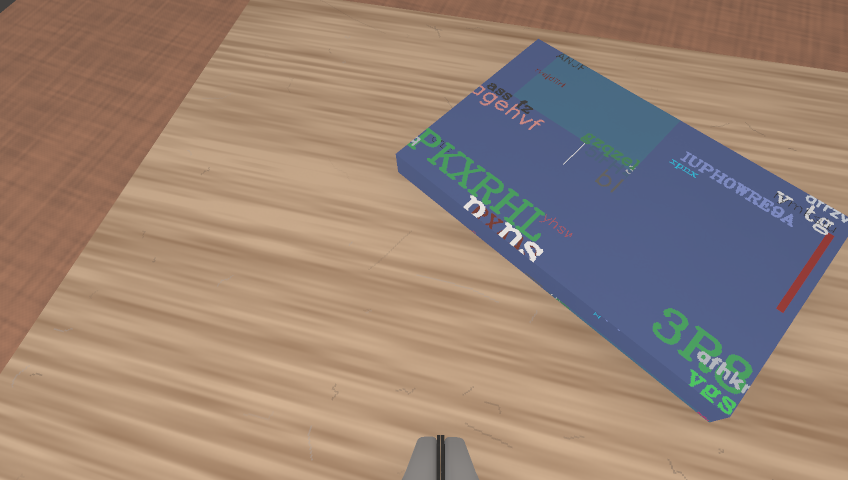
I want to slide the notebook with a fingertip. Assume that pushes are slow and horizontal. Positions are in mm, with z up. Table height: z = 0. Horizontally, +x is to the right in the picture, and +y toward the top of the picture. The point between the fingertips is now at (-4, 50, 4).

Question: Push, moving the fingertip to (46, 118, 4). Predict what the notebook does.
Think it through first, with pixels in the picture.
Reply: The push goes from (440, 446) to (579, 232).
In the picture, it goes mostly up.
The center of mass is at (607, 194).
The push's line passes through the center of mass.
Pushing up, through the center of mass, slides it with almost no turn.
Answer: It slides along with almost no turn.

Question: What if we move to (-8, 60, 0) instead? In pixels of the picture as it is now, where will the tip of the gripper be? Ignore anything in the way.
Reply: (426, 411)

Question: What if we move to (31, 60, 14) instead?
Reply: (567, 404)
